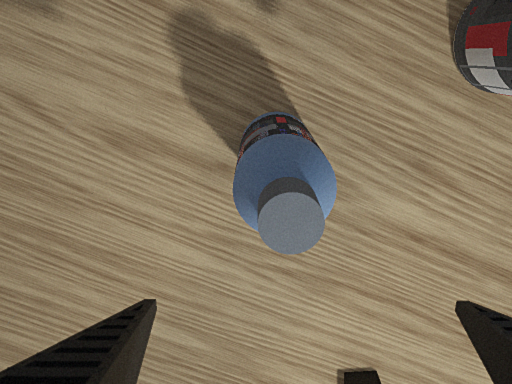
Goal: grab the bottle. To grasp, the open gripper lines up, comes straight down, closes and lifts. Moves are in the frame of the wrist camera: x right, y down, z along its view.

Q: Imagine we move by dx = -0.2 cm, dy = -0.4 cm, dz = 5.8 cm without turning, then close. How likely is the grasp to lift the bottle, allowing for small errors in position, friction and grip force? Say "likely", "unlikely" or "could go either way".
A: unlikely

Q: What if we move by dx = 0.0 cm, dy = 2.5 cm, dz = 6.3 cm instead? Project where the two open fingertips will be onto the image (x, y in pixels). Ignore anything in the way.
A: (187, 319) and (392, 320)

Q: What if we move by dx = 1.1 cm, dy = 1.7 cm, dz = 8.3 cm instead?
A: (214, 294) and (400, 295)

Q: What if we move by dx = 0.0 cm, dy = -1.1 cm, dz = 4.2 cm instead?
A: (179, 252) and (408, 253)

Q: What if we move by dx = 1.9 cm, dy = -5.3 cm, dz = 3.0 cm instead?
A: (222, 153) and (468, 153)
